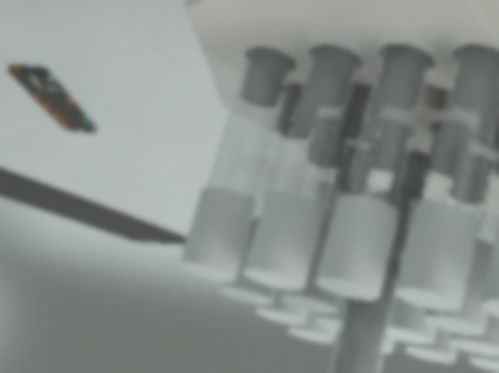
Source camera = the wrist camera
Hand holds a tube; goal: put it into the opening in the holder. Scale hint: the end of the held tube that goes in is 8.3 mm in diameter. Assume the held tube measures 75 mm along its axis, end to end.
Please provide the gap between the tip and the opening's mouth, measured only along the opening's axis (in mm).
20.4
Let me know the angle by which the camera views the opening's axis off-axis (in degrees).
63
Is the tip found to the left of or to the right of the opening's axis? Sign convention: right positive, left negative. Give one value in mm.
-2.8
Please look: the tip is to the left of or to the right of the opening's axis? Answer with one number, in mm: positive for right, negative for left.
-2.8
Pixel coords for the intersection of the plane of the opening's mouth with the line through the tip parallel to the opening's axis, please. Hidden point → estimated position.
(417, 93)
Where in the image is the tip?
(392, 193)
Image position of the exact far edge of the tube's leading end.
(391, 200)
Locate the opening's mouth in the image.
(432, 97)
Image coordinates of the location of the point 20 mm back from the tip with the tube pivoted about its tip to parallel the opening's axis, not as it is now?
(365, 301)
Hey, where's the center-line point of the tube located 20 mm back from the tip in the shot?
(369, 302)
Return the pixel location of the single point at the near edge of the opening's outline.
(435, 86)
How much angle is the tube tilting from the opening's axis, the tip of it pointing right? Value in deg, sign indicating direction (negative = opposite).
-2
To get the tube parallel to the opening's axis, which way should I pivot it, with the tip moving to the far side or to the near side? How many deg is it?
0°
